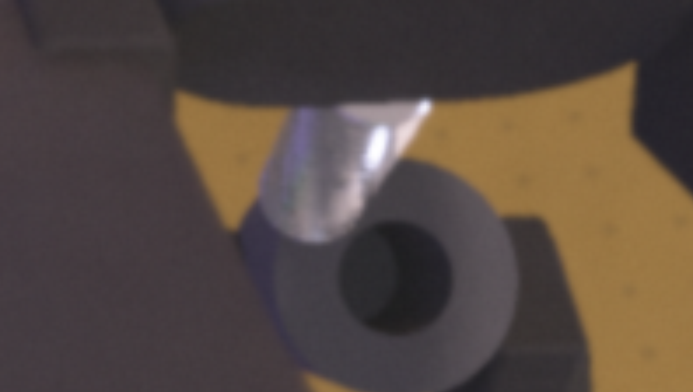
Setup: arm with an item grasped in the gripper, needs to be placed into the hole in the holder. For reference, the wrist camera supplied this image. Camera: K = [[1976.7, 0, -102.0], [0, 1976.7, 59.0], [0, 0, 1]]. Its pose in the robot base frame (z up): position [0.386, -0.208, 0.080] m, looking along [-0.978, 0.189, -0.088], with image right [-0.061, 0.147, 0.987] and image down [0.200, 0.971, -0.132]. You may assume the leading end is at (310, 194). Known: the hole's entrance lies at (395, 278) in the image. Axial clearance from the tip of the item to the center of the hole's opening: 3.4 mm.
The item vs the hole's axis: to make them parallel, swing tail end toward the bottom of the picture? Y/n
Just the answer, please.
yes

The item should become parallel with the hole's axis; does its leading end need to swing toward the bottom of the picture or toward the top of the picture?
up

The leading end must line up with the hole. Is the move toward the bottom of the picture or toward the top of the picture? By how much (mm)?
down, 6.3 mm

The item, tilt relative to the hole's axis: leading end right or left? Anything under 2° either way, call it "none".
none

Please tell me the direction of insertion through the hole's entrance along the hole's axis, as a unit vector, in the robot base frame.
[-0.96, 0.27, -0.08]

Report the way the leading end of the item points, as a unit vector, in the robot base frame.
[-0.84, 0.53, -0.09]

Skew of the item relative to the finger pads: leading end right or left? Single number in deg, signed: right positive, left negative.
0.9

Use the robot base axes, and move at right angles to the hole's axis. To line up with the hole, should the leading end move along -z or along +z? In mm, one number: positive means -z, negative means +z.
-6.2

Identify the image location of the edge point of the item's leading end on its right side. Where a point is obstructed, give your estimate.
(361, 194)

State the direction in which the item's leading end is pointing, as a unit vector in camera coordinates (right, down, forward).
[0.04, 0.36, 0.93]

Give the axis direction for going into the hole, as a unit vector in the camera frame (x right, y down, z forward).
[0.02, 0.08, 1.00]

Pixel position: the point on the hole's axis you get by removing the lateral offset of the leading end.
(406, 279)

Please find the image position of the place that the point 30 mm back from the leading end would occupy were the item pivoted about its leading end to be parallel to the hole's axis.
(405, 186)

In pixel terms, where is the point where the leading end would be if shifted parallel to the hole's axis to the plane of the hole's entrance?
(301, 195)

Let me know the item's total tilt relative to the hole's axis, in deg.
16.4°
